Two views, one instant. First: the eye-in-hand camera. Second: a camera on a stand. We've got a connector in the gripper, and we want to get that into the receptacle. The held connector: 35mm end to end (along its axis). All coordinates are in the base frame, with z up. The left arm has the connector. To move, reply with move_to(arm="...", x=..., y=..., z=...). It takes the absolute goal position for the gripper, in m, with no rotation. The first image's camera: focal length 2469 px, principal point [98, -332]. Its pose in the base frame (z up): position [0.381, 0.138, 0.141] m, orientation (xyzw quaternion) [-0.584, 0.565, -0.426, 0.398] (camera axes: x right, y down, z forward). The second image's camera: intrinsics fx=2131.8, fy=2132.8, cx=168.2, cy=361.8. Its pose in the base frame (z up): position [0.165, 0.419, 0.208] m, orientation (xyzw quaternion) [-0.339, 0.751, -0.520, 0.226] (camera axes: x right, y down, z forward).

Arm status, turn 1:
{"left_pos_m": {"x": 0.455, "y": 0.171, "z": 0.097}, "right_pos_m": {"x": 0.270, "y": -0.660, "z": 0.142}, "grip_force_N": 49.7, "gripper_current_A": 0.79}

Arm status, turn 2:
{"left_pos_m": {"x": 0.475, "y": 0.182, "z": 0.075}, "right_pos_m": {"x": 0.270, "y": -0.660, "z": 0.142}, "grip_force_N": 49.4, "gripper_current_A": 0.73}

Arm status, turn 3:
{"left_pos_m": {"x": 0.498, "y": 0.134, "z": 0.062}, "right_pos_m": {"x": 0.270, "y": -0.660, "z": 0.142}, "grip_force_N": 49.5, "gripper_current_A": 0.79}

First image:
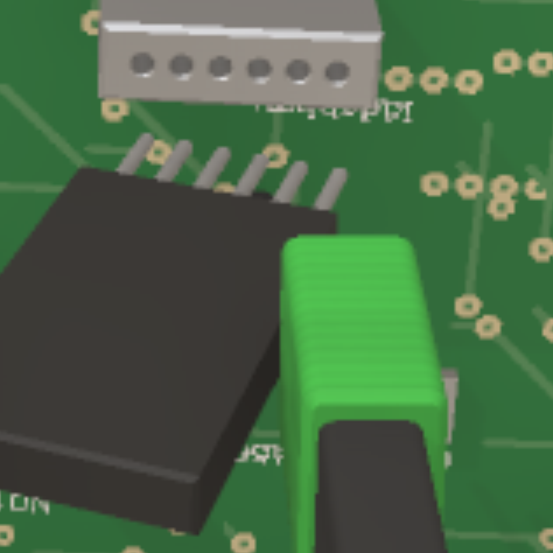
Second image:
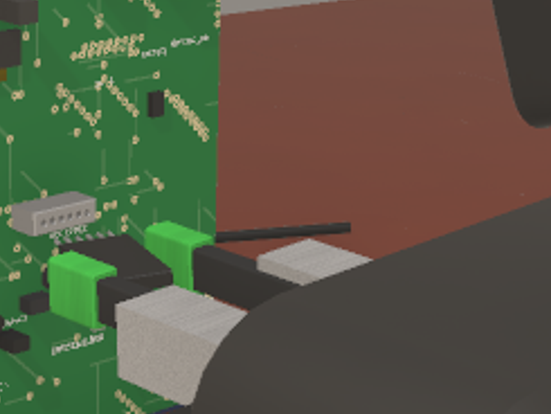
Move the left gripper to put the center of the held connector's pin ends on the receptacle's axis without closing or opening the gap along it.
move_to(arm="left", x=0.498, y=0.134, z=0.065)

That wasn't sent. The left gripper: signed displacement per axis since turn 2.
{"x": 0.023, "y": -0.048, "z": -0.013}

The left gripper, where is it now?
{"x": 0.498, "y": 0.134, "z": 0.062}

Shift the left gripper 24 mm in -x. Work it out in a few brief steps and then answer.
Now at {"x": 0.498, "y": 0.134, "z": 0.062}
Move by {"x": -0.024, "y": 0.000, "z": 0.000}
x: 0.498 - 0.024 = 0.474
y: 0.134 + 0.000 = 0.134
z: 0.062 + 0.000 = 0.062
Answer: move_to(arm="left", x=0.474, y=0.134, z=0.062)
